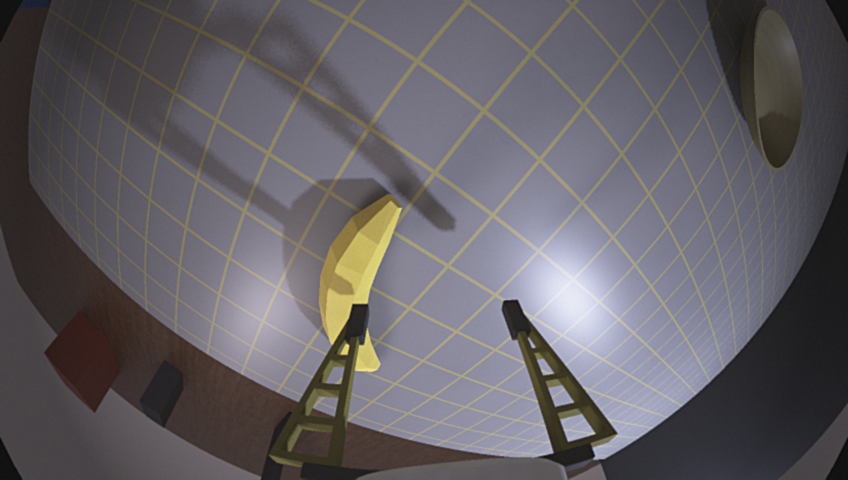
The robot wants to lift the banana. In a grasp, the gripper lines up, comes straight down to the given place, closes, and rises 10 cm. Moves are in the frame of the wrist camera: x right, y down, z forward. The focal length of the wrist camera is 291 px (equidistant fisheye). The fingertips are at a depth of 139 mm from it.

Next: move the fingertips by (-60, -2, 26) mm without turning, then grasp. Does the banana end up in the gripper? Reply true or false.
true

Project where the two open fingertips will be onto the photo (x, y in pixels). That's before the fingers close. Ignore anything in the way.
(284, 291) and (388, 293)

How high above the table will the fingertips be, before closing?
5 mm

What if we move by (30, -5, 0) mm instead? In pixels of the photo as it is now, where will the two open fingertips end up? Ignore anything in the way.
(429, 299) and (555, 292)

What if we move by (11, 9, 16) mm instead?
(394, 317) and (512, 313)

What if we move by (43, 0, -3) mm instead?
(458, 310) and (579, 301)

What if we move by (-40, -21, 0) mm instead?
(292, 264) and (421, 264)

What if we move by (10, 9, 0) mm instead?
(388, 326) and (518, 321)

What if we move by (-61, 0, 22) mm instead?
(279, 294) and (384, 297)
